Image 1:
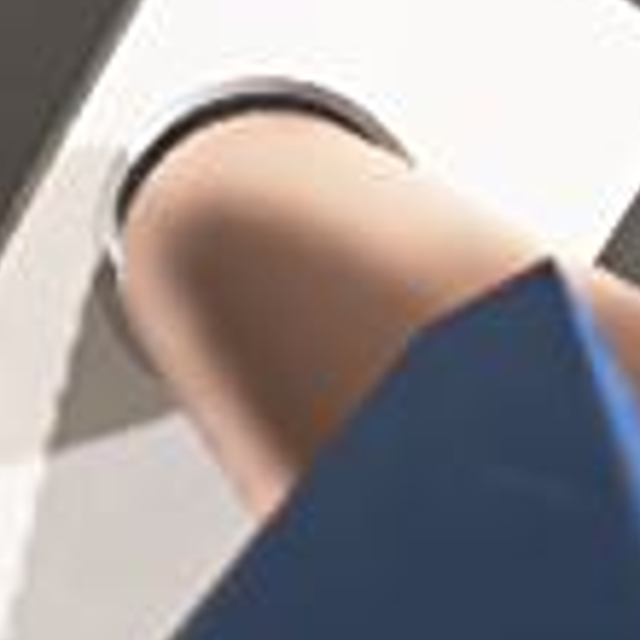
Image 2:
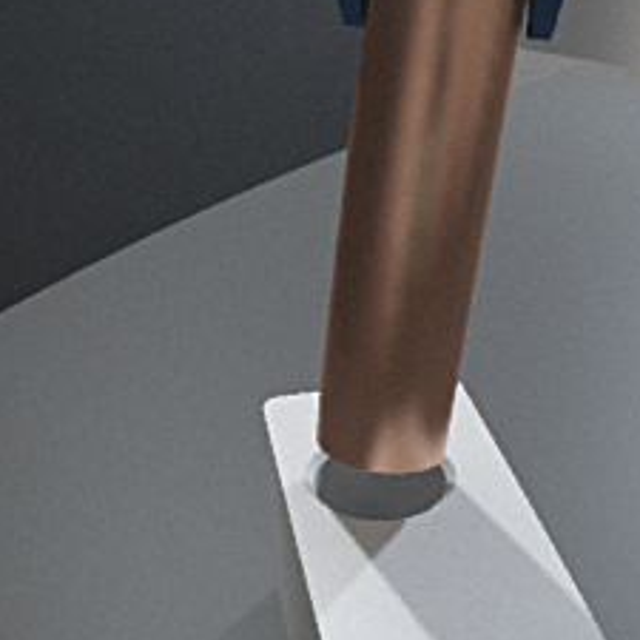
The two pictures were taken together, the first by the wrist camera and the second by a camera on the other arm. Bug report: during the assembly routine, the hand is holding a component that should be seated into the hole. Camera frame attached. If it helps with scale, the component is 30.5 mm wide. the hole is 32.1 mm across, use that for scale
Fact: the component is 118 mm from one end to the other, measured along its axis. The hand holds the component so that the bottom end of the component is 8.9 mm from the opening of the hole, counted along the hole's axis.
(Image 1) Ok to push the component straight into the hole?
No. Tilt the component's rear end 10 deg left, pivoting on its tip. Then push it straight in.
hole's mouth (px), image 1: (263, 247)
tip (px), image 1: (269, 264)
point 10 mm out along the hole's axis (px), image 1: (267, 268)
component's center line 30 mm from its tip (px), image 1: (345, 333)
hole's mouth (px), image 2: (380, 474)
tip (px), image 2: (380, 441)
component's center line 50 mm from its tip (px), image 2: (410, 232)
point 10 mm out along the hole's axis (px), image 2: (380, 438)
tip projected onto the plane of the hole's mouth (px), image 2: (380, 473)
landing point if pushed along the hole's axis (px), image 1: (265, 245)

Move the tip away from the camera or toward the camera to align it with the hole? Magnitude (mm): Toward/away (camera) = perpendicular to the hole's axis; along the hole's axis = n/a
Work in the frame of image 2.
0 mm
